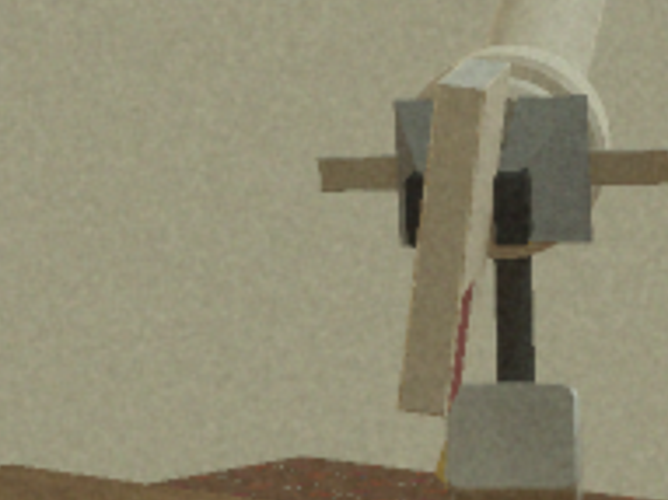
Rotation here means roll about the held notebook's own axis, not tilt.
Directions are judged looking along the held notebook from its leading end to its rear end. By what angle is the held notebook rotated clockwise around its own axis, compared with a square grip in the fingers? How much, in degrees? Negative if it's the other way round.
9
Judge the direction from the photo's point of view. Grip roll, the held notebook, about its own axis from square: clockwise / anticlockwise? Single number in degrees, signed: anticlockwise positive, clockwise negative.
-9
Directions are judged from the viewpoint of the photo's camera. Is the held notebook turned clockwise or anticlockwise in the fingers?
Clockwise
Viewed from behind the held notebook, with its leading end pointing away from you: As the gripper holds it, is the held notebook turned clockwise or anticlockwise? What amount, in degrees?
9° anticlockwise
